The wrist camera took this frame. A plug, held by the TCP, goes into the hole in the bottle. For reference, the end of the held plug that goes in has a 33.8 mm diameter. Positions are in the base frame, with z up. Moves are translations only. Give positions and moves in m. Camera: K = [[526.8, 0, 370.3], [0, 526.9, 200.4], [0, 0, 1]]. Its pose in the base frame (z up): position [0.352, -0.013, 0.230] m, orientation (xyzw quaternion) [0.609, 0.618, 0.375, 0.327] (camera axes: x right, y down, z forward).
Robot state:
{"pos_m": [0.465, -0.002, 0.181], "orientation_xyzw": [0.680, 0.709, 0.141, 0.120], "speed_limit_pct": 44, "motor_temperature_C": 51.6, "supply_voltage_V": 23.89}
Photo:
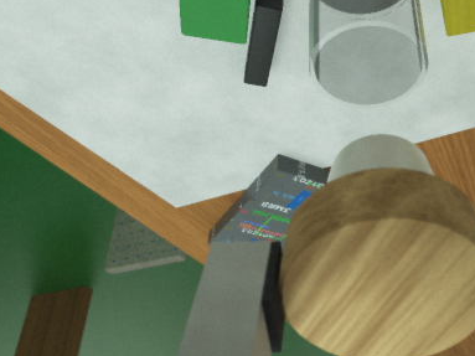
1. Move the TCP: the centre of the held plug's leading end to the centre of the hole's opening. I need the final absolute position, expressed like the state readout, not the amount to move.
[0.465, -0.003, 0.139]
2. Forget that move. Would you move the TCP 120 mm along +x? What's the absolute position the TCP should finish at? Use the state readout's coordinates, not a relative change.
[0.585, -0.002, 0.181]
